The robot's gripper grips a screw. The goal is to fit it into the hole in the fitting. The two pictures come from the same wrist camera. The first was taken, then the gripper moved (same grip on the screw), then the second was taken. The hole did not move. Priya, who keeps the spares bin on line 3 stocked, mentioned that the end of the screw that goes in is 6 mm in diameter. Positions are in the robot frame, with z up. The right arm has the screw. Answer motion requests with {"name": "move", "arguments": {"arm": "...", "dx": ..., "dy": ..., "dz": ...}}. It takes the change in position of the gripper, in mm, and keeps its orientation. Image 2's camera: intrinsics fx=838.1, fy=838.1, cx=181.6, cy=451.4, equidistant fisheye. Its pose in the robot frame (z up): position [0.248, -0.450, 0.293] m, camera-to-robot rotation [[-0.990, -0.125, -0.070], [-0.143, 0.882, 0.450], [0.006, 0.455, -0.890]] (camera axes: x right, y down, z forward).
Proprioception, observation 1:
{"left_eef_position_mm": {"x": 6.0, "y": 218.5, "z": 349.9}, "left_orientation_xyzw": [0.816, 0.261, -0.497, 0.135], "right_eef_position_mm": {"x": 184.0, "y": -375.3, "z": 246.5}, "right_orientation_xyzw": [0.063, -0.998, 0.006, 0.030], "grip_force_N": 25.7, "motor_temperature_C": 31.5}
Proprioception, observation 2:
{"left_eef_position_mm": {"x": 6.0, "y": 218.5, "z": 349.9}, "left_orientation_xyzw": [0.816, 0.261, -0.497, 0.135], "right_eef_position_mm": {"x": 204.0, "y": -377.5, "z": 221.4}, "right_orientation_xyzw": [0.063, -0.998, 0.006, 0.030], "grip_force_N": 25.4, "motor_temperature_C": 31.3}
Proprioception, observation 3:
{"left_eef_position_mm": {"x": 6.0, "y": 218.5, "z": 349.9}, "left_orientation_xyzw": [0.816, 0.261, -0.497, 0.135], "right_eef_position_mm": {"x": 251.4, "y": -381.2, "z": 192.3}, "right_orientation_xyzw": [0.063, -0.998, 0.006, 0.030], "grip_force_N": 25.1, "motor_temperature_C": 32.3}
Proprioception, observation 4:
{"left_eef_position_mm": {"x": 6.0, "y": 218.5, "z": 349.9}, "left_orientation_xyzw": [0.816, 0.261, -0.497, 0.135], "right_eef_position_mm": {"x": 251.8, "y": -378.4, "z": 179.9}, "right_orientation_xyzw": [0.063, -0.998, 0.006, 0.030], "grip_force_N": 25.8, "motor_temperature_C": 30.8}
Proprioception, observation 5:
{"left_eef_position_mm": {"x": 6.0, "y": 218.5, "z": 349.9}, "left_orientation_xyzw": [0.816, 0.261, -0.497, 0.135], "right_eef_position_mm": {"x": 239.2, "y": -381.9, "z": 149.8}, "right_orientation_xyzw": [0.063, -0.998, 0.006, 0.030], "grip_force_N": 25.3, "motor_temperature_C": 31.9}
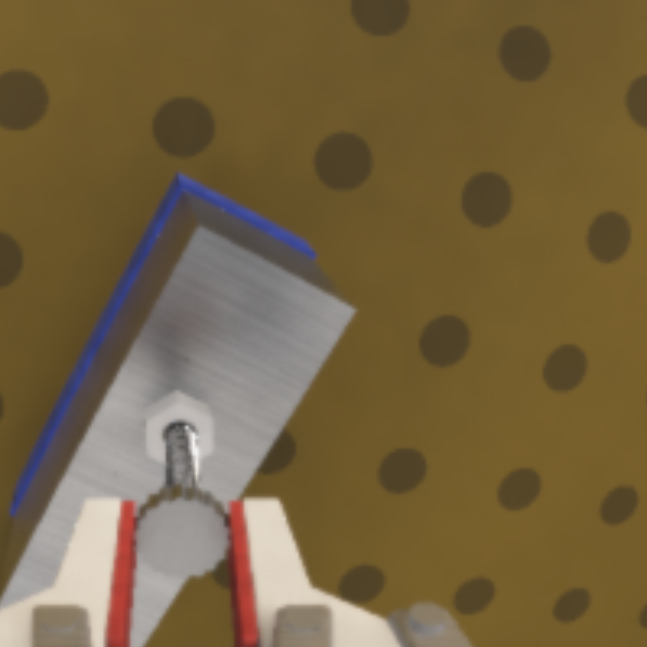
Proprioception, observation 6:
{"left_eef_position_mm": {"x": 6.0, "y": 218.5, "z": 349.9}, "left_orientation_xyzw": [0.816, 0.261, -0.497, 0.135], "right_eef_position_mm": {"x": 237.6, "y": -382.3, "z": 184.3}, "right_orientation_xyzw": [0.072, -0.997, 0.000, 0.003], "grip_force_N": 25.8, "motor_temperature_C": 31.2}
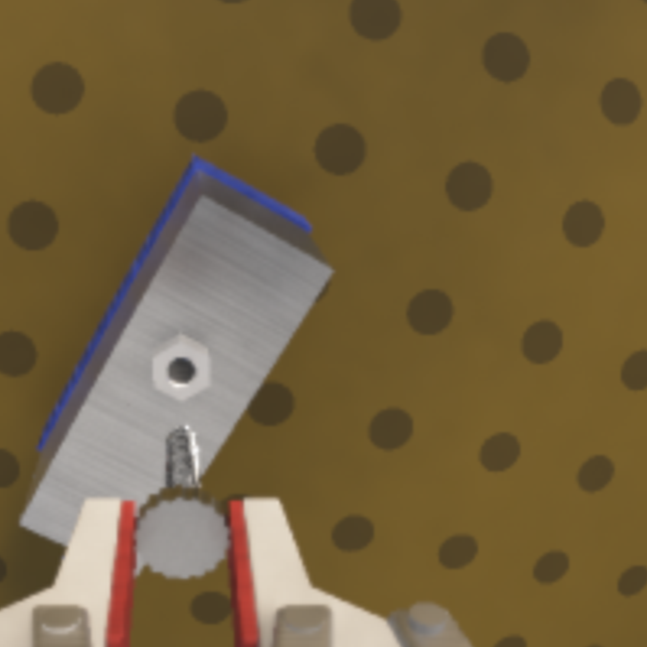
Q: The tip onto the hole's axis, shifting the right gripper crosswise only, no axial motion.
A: {"name": "move", "arguments": {"arm": "right", "dx": -0.6, "dy": 4.1, "dz": 0.0}}
